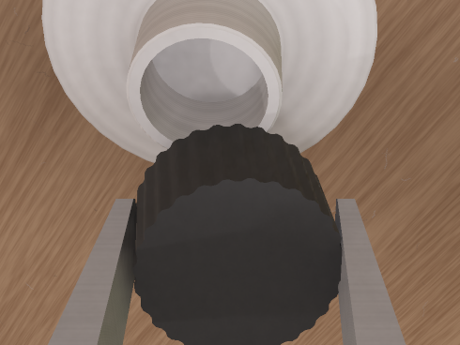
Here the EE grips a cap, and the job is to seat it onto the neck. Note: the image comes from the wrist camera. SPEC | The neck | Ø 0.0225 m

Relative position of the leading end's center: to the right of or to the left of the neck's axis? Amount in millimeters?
5.1 mm right

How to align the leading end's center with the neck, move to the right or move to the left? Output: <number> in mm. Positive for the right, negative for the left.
-5.1

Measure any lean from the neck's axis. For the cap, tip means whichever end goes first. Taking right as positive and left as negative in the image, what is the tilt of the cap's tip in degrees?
-6°

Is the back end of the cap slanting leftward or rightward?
It slants rightward.

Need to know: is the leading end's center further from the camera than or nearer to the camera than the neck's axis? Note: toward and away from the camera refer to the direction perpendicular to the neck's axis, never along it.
further

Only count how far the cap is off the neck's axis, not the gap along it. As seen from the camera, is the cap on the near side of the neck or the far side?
far

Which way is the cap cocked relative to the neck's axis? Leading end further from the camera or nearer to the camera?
further

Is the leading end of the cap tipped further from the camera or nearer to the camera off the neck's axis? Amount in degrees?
10° further

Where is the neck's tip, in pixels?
(204, 96)

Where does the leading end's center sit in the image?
(229, 210)

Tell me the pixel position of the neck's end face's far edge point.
(200, 158)

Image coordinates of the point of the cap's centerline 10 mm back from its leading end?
(235, 243)

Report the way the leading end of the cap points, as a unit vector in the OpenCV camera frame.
[-0.12, -0.50, 0.86]

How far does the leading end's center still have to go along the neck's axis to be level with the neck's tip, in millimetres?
3.1 mm

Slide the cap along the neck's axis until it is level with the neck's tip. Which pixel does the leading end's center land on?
(230, 198)

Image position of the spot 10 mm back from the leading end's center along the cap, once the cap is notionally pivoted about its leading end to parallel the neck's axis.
(227, 253)
